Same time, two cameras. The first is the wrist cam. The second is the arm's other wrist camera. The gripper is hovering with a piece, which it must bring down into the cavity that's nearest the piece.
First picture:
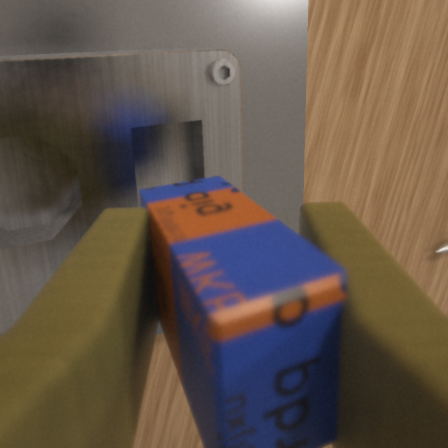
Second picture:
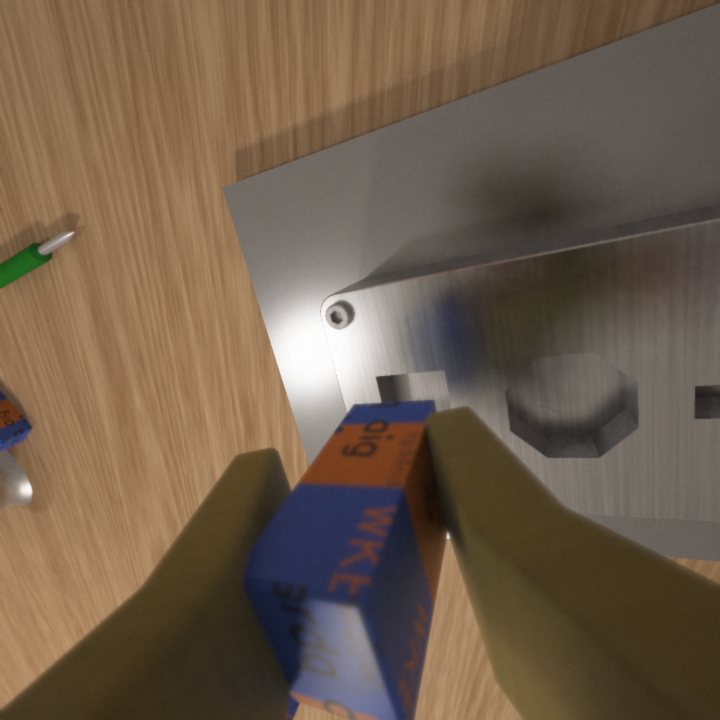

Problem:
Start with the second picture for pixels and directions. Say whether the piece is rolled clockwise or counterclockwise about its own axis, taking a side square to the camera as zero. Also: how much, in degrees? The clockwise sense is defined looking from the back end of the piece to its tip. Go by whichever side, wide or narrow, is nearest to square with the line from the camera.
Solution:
Counterclockwise, 29°
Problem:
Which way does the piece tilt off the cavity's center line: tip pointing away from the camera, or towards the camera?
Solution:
Towards
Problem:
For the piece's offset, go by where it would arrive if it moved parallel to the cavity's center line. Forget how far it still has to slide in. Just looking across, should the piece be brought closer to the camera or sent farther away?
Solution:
farther away
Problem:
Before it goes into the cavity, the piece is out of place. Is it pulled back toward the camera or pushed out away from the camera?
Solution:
Pulled back
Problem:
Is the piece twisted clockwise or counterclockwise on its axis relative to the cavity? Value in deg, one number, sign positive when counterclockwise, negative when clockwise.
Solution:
0
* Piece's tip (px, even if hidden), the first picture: [183, 233]
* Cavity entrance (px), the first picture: [170, 169]
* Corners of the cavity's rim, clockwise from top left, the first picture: [130, 127], [202, 119], [206, 205], [139, 218]
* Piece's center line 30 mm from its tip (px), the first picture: [253, 335]
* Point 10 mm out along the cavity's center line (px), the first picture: [181, 182]
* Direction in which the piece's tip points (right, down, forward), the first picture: [-0.37, -0.18, 0.91]
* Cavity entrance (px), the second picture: [417, 415]
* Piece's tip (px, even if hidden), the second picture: [405, 448]
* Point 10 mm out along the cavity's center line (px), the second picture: [408, 436]
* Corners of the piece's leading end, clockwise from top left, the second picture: [359, 405], [431, 401], [450, 490], [382, 487]
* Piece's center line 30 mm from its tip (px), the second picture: [347, 592]
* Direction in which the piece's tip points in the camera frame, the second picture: [0.34, -0.40, 0.85]
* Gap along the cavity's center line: 2.3 cm
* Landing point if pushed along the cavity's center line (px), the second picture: [427, 396]
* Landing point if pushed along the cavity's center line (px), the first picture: [158, 190]
